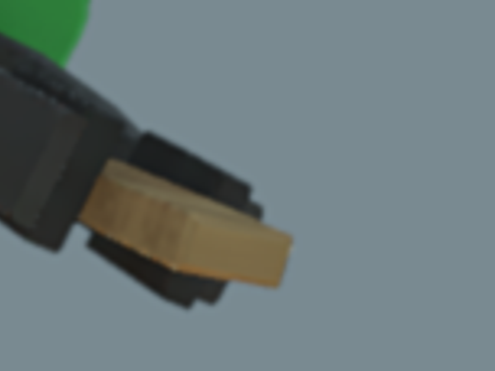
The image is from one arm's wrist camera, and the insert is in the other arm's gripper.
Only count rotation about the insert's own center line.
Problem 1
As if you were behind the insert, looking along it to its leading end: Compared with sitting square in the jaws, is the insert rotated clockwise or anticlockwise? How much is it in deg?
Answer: Clockwise, 11°

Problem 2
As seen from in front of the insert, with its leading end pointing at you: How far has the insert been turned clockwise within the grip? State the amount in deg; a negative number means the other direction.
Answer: -11

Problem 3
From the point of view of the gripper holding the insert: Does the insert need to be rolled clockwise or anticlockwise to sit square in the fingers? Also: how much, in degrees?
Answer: Anticlockwise, 11°
